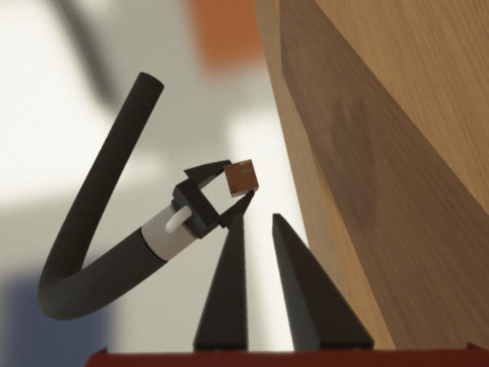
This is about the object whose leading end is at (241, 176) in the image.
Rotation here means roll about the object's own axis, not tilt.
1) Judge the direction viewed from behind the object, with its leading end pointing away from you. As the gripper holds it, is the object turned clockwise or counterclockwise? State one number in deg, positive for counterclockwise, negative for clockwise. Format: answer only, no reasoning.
23
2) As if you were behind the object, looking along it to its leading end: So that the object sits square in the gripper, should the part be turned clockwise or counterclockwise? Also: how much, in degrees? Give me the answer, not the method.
Clockwise, 23°
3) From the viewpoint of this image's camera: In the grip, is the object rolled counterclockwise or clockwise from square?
Clockwise
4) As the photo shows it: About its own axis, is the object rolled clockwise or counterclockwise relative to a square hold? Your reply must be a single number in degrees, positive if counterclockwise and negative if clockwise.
-23
